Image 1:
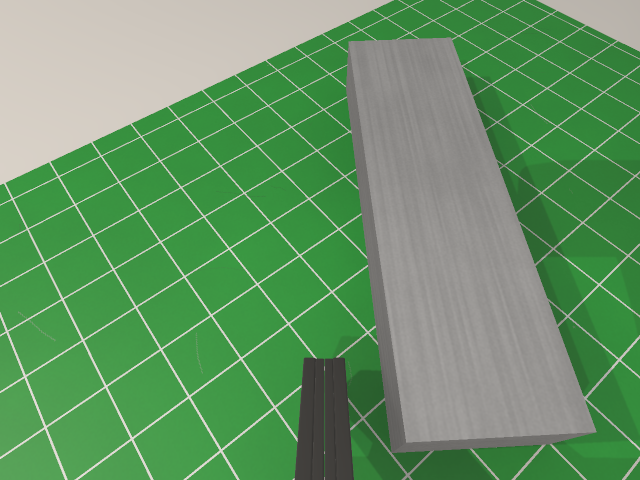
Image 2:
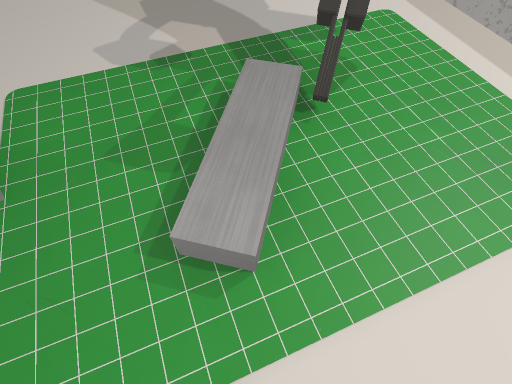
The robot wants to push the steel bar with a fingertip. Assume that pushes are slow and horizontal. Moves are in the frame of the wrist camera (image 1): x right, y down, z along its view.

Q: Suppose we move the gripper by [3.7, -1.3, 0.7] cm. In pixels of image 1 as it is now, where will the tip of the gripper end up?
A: [453, 325]

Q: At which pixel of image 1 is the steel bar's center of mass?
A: [427, 200]

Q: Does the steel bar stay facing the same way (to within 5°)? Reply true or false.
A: false
